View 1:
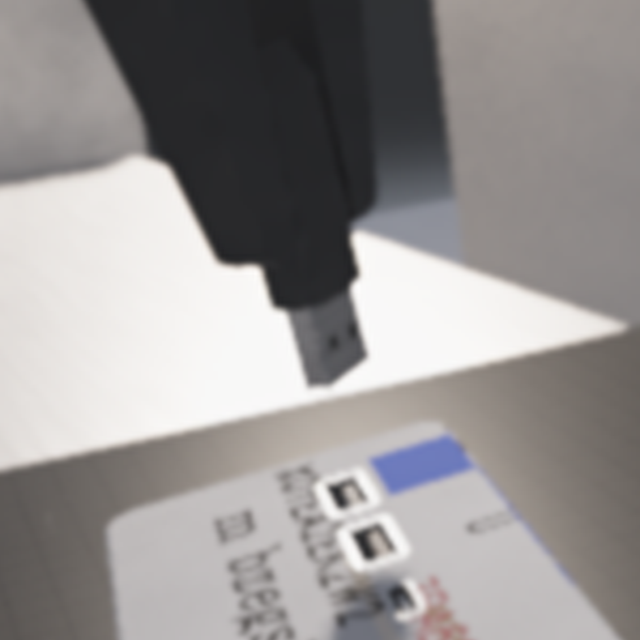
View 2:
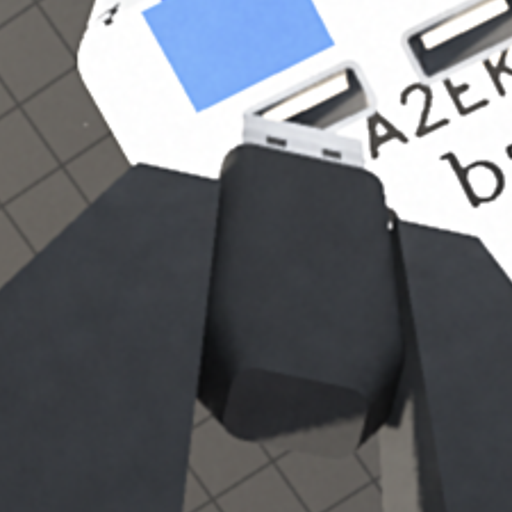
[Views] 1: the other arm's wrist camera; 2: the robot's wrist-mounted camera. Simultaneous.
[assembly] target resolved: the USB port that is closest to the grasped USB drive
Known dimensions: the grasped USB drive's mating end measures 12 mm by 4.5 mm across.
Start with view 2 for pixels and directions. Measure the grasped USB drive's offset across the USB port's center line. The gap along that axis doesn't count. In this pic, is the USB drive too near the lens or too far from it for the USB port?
Too near

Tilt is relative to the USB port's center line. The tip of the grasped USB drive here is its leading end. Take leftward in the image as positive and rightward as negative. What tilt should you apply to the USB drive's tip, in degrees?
2°

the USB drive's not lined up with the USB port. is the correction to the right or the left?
to the right

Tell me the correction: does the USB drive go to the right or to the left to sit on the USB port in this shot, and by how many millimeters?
To the right, 1 millimeter

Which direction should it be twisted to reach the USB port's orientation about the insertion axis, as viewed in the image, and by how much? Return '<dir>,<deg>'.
counterclockwise,40

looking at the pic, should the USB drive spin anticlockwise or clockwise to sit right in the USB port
anticlockwise

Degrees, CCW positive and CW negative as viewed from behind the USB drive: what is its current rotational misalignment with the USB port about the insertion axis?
-40°
